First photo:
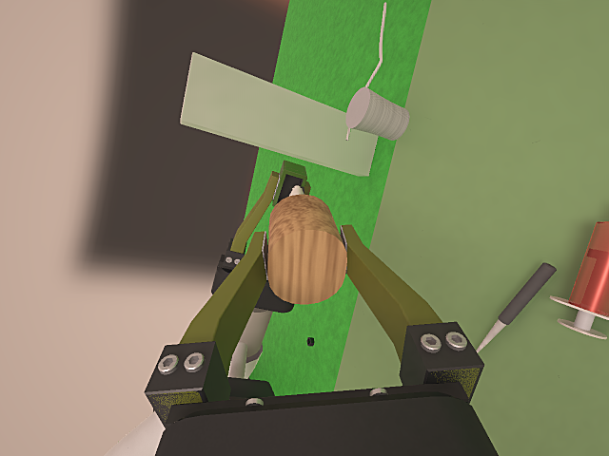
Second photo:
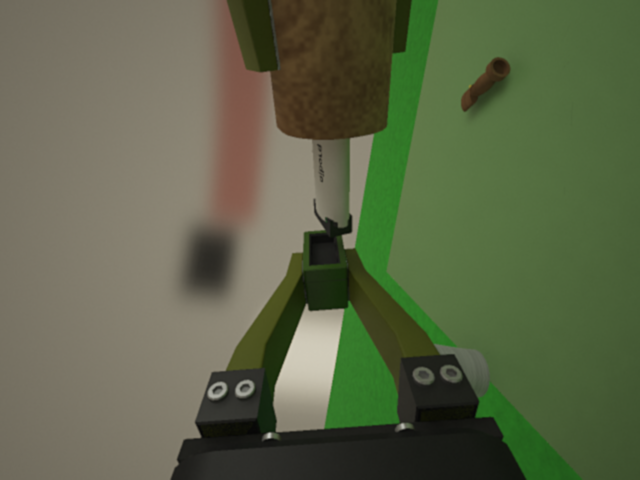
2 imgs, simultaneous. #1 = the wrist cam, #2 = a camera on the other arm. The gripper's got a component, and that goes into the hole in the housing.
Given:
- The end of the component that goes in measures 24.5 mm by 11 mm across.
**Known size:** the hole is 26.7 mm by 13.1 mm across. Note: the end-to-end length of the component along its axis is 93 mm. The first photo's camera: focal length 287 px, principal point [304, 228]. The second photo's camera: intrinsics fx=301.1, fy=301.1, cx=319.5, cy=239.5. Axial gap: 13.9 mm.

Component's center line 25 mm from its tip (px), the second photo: [331, 175]
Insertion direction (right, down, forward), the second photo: [0.07, 0.83, 0.56]
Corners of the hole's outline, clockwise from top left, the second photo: [310, 234], [334, 232], [338, 262], [311, 264]
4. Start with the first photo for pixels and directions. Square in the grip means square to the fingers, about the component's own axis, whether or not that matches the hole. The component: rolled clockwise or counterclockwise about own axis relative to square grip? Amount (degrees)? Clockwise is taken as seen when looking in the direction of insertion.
7 degrees clockwise
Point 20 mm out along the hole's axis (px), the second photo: [320, 213]
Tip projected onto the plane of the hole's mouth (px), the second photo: [333, 246]
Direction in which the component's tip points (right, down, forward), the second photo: [0.05, 0.83, 0.55]
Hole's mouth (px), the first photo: [289, 191]
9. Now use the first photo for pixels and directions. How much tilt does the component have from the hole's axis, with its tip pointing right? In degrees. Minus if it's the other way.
-2
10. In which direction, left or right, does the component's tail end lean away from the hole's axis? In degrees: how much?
2 degrees right
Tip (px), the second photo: [332, 223]
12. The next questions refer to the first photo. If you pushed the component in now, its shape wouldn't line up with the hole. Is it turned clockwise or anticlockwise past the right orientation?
It's turned anticlockwise past it.
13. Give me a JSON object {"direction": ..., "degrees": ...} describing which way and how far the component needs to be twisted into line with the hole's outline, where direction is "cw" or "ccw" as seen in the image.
{"direction": "cw", "degrees": 16}
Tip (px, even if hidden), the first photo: [296, 200]
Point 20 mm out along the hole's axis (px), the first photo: [290, 201]
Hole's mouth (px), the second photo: [323, 247]
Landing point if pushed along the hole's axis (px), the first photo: [295, 193]
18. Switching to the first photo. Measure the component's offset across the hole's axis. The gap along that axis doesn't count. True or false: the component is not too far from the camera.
False
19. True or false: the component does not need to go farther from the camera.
True
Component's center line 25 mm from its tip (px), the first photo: [298, 213]
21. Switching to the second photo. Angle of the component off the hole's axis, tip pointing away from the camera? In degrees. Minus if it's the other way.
-1
